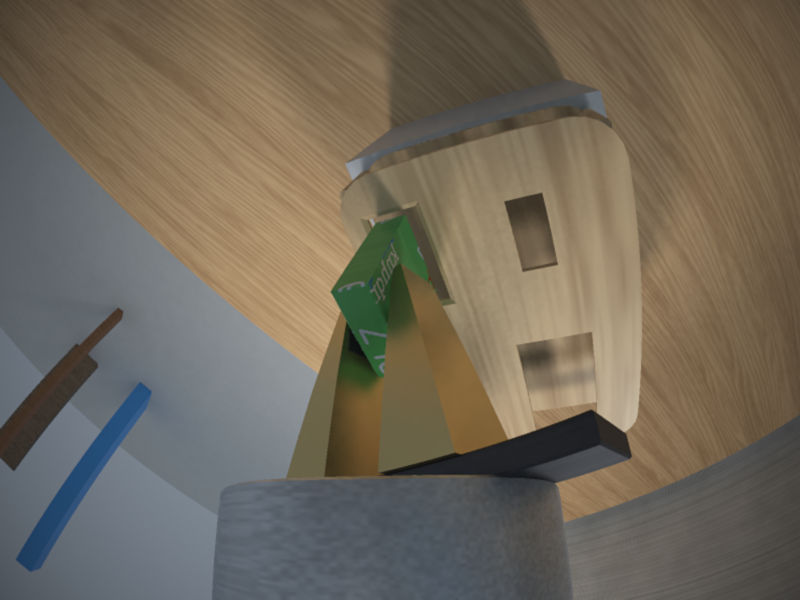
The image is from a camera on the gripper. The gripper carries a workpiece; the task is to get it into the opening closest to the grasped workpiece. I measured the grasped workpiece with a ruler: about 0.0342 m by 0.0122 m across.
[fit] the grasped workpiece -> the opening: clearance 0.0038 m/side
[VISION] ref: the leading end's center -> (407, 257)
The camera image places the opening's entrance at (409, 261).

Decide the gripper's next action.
It's lined up and straight, so slide it straight in.

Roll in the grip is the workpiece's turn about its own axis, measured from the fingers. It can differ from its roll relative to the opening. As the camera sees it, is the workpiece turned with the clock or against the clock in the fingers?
with

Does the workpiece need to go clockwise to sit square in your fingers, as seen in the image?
No

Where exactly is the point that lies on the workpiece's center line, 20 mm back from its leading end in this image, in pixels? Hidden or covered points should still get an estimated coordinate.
(395, 285)

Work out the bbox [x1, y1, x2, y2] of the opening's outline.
[366, 207, 450, 308]

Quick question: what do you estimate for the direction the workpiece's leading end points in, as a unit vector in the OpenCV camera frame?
[0.22, -0.57, 0.79]

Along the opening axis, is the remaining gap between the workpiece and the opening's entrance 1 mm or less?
yes

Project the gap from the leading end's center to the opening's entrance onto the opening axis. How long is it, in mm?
0.2 mm

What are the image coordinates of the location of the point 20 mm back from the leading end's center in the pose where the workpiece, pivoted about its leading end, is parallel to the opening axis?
(395, 285)

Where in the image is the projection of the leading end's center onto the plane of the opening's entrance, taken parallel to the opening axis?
(407, 257)
